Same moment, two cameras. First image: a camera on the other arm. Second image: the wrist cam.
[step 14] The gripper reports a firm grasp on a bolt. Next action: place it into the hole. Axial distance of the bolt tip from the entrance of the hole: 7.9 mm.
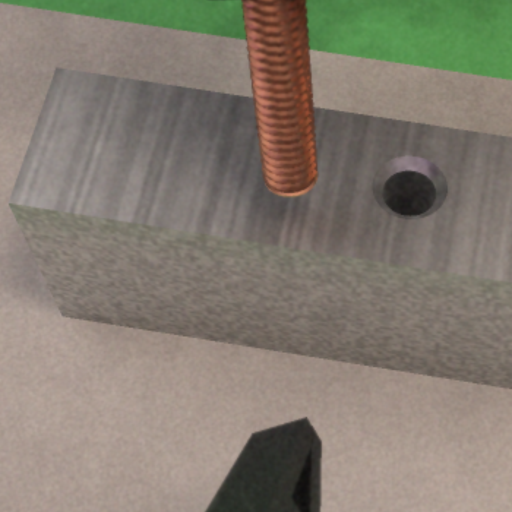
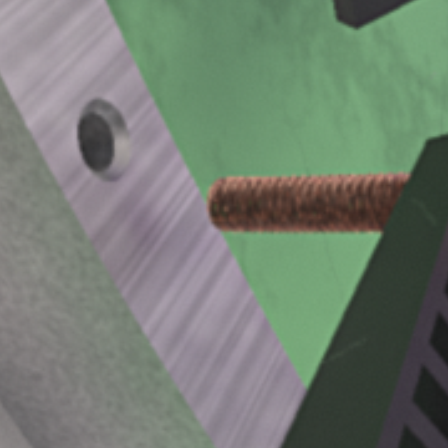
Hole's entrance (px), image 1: (409, 187)
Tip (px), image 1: (290, 178)
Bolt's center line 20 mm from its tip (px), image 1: (280, 71)
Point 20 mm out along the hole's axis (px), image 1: (417, 104)
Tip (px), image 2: (222, 204)
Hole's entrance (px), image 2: (104, 140)
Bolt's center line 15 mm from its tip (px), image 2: (309, 204)
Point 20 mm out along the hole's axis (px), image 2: (224, 116)
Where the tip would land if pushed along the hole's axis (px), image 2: (177, 211)
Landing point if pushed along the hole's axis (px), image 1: (292, 208)

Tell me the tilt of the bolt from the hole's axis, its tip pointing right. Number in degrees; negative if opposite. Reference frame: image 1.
2

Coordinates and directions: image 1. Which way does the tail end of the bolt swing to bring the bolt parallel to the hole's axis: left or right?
Right

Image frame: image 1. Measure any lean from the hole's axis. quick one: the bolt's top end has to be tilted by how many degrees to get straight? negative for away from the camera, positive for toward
+9°

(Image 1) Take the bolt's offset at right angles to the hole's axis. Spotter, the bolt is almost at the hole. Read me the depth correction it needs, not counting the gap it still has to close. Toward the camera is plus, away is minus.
-4.1 mm

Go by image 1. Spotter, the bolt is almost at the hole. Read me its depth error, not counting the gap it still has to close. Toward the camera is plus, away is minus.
+4.1 mm
